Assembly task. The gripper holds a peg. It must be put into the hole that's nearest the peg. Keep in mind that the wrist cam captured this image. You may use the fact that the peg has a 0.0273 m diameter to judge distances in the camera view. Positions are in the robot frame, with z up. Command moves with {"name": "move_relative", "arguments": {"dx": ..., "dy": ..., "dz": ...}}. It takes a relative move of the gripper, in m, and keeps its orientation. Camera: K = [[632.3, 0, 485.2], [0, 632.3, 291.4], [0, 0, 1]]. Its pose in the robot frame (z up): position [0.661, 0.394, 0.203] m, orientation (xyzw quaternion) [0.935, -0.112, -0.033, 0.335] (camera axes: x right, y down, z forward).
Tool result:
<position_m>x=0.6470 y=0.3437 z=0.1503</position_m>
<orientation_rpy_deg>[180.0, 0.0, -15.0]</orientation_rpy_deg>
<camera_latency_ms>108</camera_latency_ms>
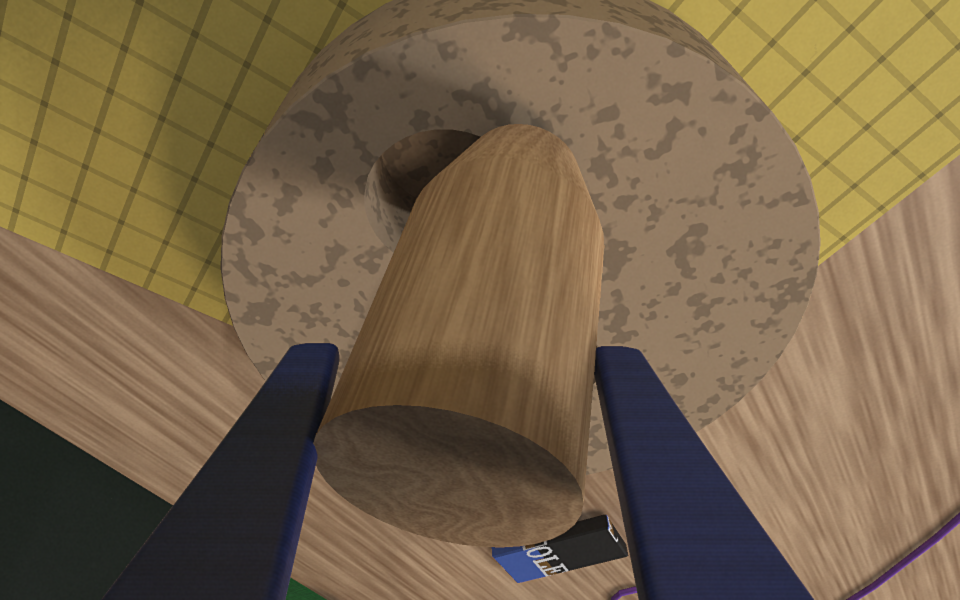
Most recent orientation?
[180.0, 0.0, -15.0]

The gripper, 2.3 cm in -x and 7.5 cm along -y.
{"name": "move_relative", "arguments": {"dx": -0.0230, "dy": -0.0750, "dz": 0.0000}}

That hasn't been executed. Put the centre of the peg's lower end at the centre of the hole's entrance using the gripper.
{"name": "move_relative", "arguments": {"dx": -0.0138, "dy": -0.0046, "dz": -0.0034}}
